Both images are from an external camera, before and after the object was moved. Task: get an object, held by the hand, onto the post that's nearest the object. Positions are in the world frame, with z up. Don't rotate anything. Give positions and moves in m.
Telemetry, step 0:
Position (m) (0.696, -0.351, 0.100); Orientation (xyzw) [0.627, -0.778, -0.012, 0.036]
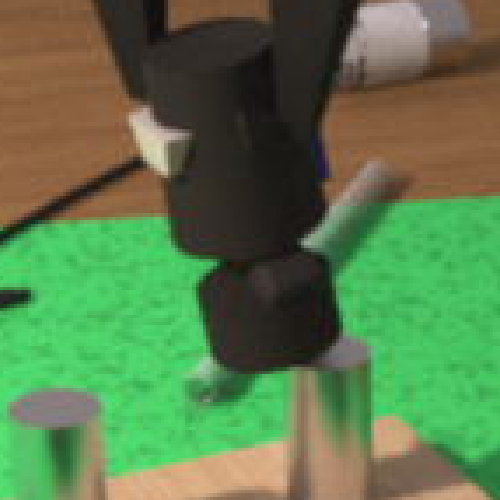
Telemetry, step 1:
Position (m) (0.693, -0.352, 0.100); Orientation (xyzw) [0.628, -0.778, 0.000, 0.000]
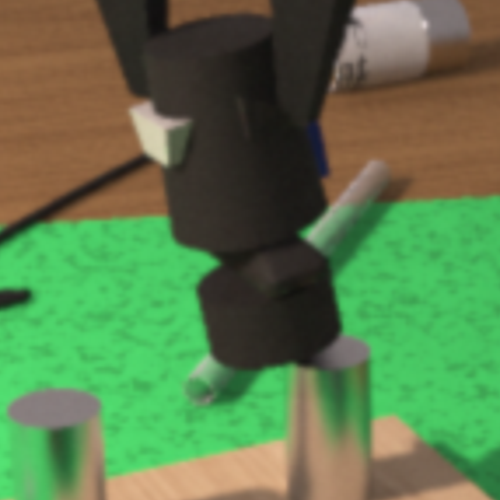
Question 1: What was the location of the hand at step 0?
(0.696, -0.351, 0.100)
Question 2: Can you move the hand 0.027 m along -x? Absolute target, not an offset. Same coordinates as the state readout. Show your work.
Now at (0.693, -0.352, 0.100)
Move by (-0.027, 0.000, 0.000)
x: 0.693 - 0.027 = 0.666
y: -0.352 + 0.000 = -0.352
z: 0.100 + 0.000 = 0.100
=> (0.666, -0.352, 0.100)
